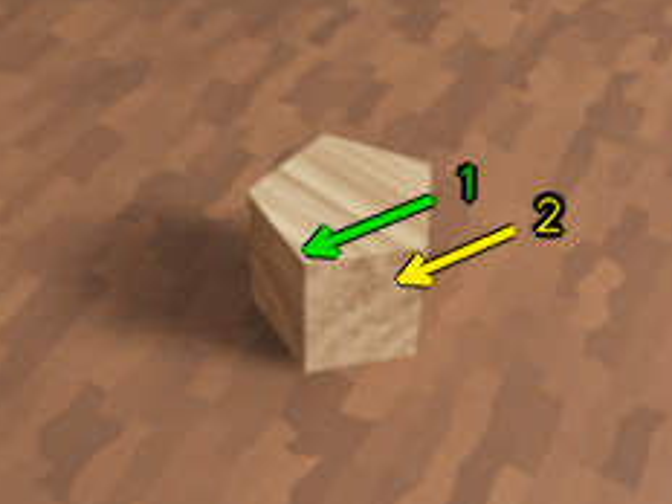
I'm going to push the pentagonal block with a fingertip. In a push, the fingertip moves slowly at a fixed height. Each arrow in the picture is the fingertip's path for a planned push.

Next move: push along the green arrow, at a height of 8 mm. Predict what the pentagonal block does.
It slides, and turns counterclockwise by about 20° (seen from above).

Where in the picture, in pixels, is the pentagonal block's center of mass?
(345, 254)

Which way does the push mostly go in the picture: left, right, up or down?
left
